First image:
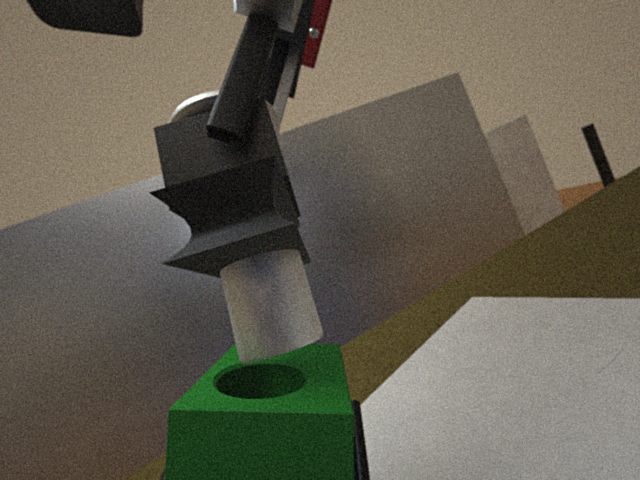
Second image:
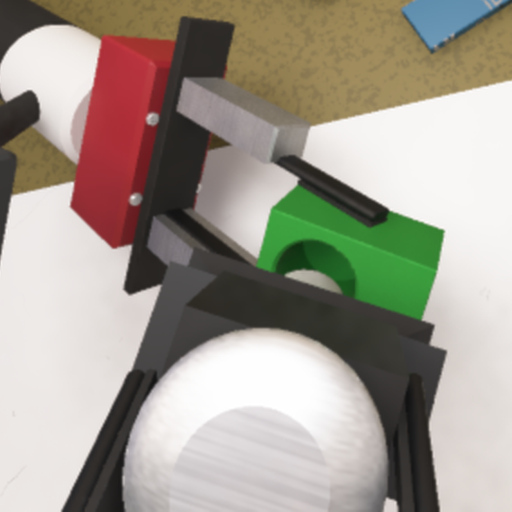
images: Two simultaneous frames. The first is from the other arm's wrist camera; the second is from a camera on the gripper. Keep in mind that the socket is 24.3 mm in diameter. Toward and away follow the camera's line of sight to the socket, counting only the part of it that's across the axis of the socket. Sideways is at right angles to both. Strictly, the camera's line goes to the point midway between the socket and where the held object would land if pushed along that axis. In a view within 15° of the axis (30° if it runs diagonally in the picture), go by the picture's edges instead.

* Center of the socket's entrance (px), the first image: x=263, y=376
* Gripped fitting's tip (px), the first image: x=283, y=349
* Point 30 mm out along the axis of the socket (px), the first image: x=266, y=266
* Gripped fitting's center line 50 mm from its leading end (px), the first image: x=242, y=190
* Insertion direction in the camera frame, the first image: [-0.02, 1.00, -0.07]
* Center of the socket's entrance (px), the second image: x=313, y=283
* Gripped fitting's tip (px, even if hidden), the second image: x=304, y=314
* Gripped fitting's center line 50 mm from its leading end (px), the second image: x=278, y=398
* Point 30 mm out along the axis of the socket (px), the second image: x=272, y=347
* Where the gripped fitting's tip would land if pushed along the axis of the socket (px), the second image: x=312, y=301
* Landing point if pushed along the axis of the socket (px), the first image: x=282, y=374
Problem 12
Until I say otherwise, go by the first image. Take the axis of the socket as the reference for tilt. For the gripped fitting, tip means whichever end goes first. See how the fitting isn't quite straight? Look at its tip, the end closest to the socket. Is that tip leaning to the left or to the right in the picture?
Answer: Right
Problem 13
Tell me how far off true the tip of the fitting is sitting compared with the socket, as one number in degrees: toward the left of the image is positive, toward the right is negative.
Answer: -16°
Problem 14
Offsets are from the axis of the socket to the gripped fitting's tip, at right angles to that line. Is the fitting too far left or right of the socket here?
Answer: right
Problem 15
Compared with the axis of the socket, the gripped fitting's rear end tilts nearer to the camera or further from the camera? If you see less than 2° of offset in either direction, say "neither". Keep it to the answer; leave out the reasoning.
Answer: Further
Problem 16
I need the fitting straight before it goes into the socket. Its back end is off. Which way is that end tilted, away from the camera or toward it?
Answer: Away from the camera.
